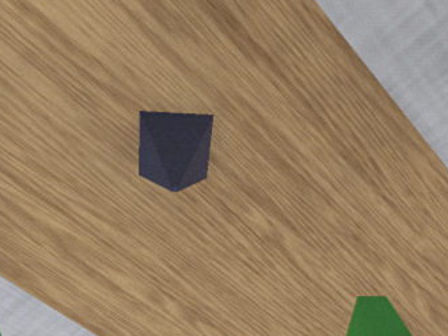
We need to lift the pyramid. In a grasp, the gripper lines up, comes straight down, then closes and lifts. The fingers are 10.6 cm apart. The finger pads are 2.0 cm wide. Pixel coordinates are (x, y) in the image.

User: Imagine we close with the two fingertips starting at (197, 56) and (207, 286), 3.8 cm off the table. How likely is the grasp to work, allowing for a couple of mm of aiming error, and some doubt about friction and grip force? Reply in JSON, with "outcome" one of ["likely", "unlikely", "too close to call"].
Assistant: {"outcome": "unlikely"}
